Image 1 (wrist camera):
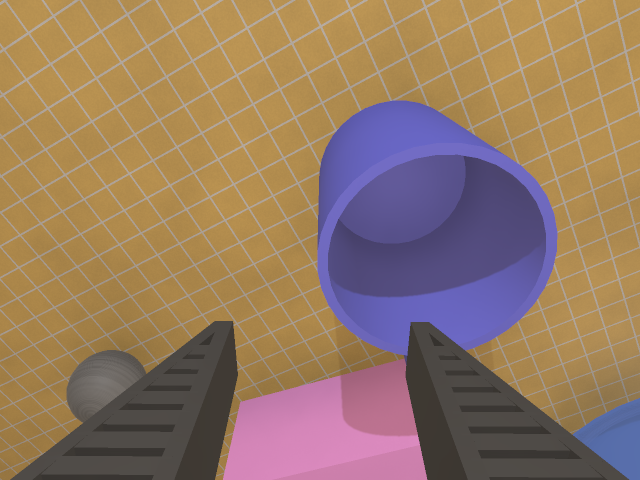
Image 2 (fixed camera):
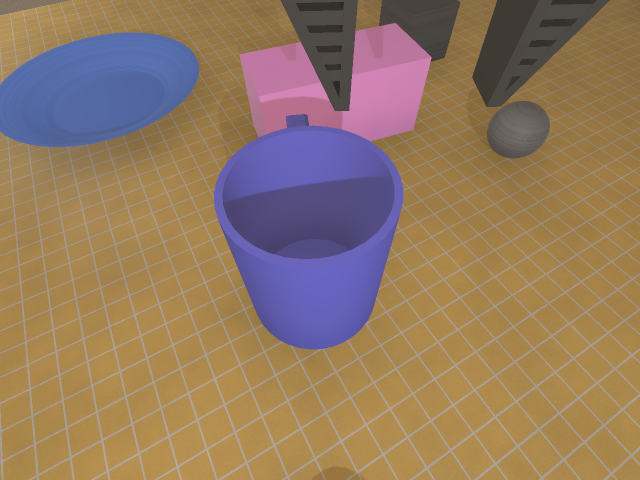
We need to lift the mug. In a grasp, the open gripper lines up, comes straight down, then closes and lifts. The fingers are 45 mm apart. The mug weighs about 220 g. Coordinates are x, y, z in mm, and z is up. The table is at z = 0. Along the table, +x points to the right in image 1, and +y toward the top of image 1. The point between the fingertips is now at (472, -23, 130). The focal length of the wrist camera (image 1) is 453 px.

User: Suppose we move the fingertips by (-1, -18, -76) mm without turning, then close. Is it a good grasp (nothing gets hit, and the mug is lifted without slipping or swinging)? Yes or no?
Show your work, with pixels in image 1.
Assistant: Open fingertips: (268, 271) and (372, 272)
Their height above the table: 53 mm
Way in: a finger hits the mug at (382, 347).
Answer: No

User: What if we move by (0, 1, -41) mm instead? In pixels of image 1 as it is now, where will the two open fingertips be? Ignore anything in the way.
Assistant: (256, 271) and (387, 272)

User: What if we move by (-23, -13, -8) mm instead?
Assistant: (164, 365) and (319, 366)

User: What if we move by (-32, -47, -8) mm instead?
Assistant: (152, 452) and (292, 453)

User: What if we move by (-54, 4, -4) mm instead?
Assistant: (31, 325) and (201, 326)

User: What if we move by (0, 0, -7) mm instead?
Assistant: (239, 333) and (403, 333)

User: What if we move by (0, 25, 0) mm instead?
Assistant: (229, 264) and (417, 265)

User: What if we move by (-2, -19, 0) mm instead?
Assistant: (234, 404) and (395, 405)

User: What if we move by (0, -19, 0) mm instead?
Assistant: (240, 404) and (402, 405)
